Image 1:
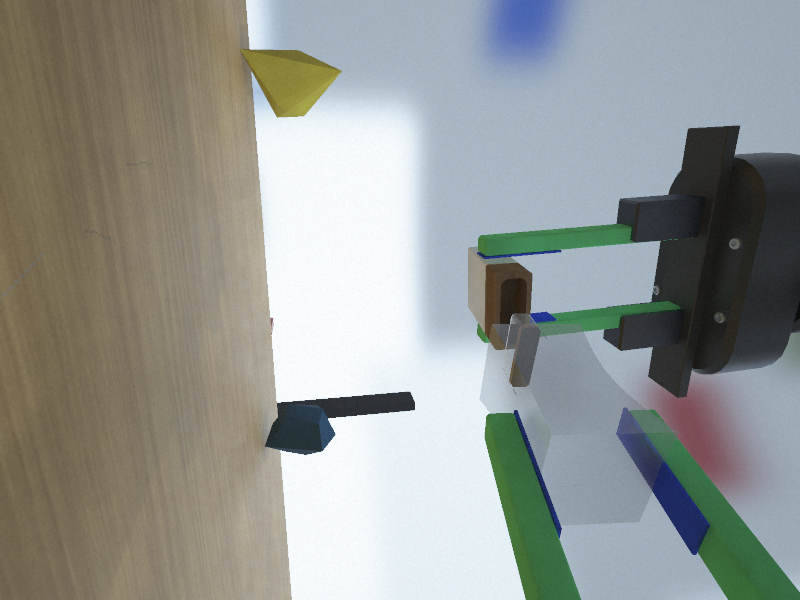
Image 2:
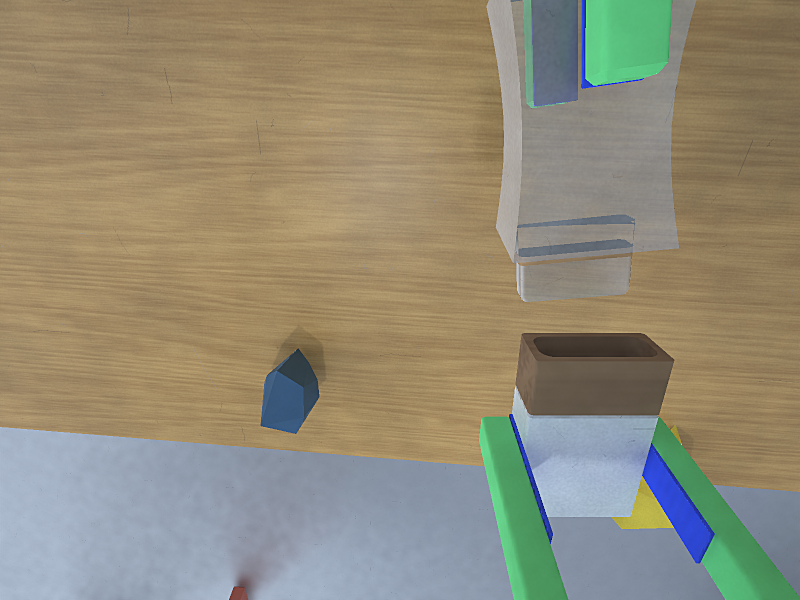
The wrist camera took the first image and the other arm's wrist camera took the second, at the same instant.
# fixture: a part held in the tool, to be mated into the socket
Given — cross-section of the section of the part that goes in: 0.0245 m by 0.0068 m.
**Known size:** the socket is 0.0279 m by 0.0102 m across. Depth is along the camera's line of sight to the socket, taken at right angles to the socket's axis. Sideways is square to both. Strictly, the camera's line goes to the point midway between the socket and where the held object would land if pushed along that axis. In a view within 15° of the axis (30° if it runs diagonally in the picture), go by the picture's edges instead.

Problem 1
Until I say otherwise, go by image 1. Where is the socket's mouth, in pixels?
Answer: (513, 312)
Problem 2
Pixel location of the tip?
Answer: (515, 341)
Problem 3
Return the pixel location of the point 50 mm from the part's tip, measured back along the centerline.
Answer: (574, 441)
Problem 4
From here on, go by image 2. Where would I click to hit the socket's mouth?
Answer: (593, 346)
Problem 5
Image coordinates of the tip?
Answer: (571, 293)
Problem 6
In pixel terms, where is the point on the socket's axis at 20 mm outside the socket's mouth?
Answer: (609, 267)
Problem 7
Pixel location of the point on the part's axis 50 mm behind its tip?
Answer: (577, 54)
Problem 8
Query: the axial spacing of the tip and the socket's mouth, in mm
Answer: 12.7 mm
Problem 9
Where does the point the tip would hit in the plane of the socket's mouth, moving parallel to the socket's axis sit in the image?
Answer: (563, 340)
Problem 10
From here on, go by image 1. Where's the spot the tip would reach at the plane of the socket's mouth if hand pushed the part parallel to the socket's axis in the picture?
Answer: (504, 327)
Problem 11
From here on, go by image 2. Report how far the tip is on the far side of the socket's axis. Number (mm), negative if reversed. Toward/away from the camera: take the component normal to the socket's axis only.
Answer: 0.1
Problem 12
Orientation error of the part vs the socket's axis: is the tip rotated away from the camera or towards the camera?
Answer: Away
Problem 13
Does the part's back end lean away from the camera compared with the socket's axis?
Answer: No
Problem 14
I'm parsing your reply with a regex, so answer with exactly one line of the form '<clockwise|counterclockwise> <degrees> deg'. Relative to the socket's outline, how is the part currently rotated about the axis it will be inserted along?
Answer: clockwise 5 deg
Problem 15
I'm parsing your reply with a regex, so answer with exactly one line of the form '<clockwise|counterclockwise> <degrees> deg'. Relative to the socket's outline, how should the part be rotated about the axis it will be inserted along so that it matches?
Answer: counterclockwise 5 deg
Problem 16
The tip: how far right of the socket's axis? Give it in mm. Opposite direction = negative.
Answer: -7.0
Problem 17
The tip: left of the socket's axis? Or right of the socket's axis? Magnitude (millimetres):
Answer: Left, 7.0 mm
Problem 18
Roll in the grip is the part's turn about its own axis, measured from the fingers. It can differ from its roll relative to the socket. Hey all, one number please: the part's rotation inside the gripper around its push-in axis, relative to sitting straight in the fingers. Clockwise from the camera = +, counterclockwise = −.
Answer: 4°
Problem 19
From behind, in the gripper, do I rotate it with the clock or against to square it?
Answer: against
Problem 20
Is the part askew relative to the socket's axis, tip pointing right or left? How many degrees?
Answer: Right, 7 deg
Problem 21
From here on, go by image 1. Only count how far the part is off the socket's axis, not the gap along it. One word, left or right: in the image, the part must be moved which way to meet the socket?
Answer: right
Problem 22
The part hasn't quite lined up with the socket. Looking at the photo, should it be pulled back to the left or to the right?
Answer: It should be pulled back to the right.
